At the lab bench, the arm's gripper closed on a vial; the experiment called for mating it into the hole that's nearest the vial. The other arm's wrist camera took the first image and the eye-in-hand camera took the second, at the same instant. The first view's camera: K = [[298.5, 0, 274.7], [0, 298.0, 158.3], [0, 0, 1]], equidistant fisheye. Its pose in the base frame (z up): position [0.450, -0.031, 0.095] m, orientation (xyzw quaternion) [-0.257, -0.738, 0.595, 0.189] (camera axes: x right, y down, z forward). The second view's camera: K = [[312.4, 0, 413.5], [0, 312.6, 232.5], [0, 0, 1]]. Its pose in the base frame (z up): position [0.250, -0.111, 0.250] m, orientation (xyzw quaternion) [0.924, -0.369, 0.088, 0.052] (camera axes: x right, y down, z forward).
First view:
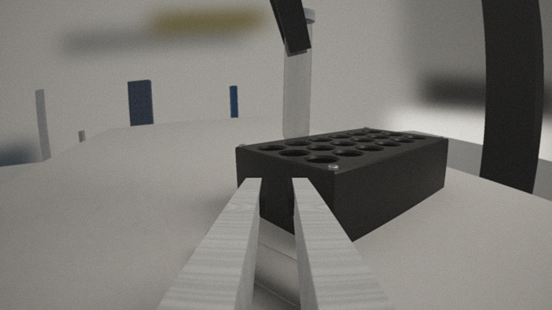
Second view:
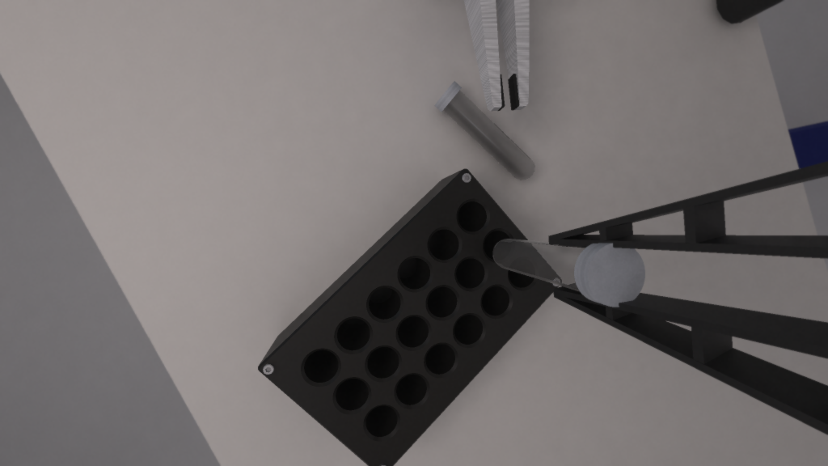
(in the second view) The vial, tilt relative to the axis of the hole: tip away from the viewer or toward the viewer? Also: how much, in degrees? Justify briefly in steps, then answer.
If it were straight, the vial would be seen about 28° from end-on
It's seen about 25° from end-on
Its rear end leans 28 - 25 = 3° toward the viewer, so its tip points away from the viewer
Answer: away, 3°
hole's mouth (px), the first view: (294, 152)
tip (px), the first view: (295, 144)
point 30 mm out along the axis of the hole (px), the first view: (293, 111)
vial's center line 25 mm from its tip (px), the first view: (296, 110)
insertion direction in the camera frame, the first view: [0.03, 0.97, 0.22]
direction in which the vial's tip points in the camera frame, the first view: [-0.02, 0.97, 0.24]
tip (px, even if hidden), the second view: (501, 252)
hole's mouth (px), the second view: (498, 245)
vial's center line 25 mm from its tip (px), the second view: (519, 256)
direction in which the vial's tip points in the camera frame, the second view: [-0.15, -0.02, 0.99]
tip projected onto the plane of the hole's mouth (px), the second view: (498, 251)
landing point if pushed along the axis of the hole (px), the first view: (295, 151)
